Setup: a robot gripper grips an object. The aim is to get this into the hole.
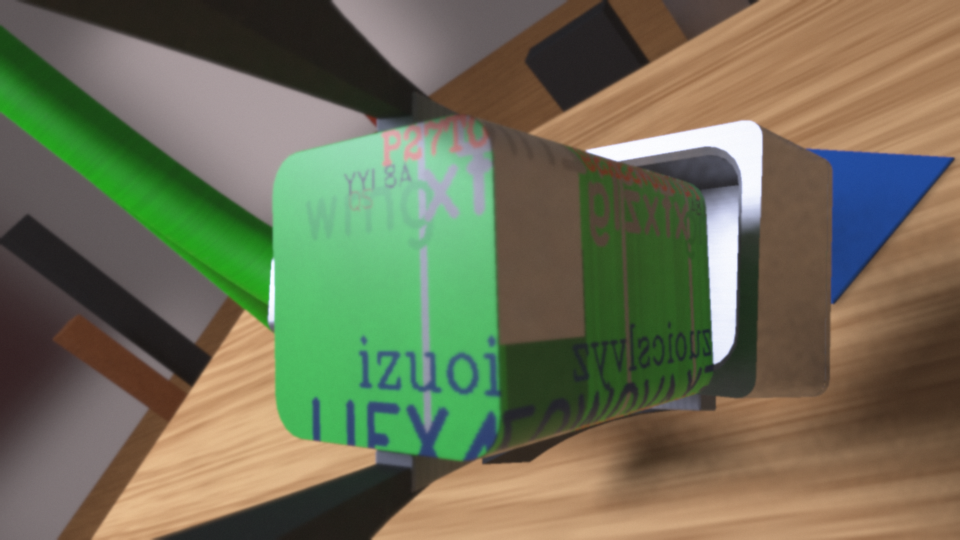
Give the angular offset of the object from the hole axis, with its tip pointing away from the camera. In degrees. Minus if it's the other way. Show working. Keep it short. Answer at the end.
If it were straight, the object would be seen about 38° from end-on
It's seen about 27° from end-on
Its tail end leans 38 - 27 = 11° nearer to the camera, so its tip points further from the camera
Answer: 11
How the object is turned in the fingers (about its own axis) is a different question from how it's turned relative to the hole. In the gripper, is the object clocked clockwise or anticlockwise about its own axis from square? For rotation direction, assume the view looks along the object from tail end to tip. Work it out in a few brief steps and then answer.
Across its tip, its midline runs from (607, 190) to (615, 391)
Square in the fingers, that would run from (610, 189) to (611, 391)
So it's rolled about 2° anticlockwise
Answer: Anticlockwise
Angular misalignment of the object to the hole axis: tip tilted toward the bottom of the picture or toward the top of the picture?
Up
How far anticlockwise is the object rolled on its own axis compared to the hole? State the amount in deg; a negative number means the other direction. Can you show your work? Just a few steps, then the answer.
Across its tip, its midline runs from (607, 190) to (615, 391)
Matched to the hole, that would run from (610, 189) to (611, 391)
So it's rolled about 2° anticlockwise
Answer: 2
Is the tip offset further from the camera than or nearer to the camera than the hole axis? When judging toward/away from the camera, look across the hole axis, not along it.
Nearer
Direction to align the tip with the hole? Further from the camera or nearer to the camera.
Further
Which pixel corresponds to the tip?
(611, 290)
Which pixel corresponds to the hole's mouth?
(639, 261)
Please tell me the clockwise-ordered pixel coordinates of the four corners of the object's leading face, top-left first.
(524, 201), (705, 177), (715, 397), (530, 387)
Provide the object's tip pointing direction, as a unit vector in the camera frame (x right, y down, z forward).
[0.61, 0.03, 0.79]
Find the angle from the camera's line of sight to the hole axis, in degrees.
36 deg
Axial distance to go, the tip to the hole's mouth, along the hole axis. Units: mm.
19.8 mm
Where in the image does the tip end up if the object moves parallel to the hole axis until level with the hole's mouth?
(655, 296)
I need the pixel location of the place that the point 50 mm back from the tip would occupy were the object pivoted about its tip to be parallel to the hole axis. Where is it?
(467, 269)
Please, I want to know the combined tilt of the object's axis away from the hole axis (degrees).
11 deg
